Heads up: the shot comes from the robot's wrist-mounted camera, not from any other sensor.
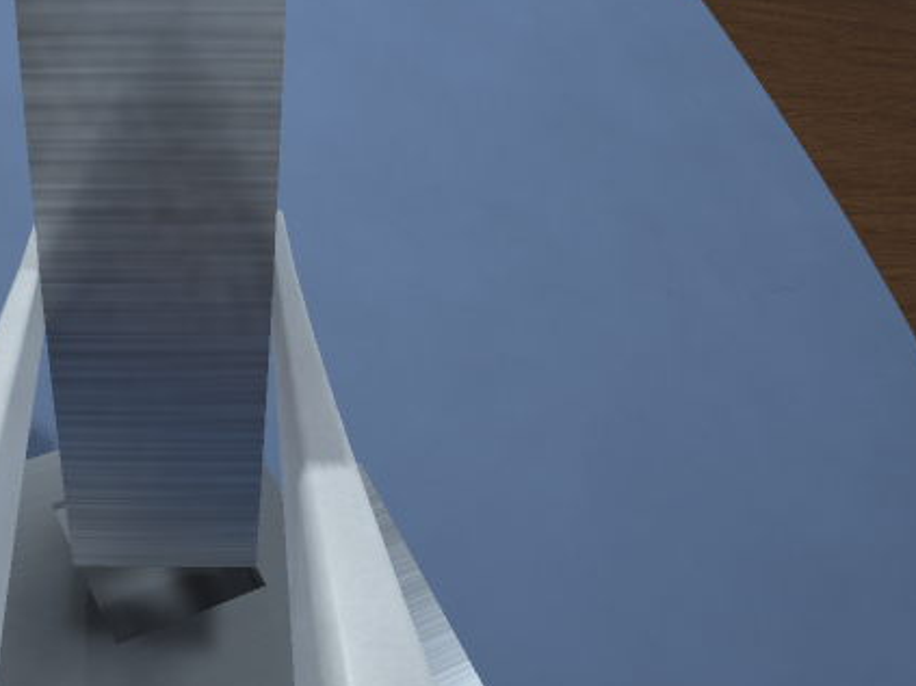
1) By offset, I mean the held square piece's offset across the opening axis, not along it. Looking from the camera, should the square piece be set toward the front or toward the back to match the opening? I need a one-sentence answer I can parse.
It should be set toward the front.
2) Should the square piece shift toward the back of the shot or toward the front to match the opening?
Toward the front
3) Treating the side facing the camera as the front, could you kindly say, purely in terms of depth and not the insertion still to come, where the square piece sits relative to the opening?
Behind it
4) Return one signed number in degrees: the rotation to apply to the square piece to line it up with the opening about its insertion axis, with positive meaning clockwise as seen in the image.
-27
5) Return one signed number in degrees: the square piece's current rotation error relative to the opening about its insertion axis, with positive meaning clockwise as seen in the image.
27
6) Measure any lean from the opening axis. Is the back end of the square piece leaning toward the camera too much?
No
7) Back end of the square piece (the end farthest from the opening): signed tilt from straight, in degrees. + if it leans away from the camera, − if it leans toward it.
13°
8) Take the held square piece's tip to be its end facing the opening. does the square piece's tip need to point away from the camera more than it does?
yes
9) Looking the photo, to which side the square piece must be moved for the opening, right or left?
Right
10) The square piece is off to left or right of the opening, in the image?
Left
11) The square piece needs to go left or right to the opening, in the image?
Right
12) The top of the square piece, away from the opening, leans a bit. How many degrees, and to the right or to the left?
11° to the left
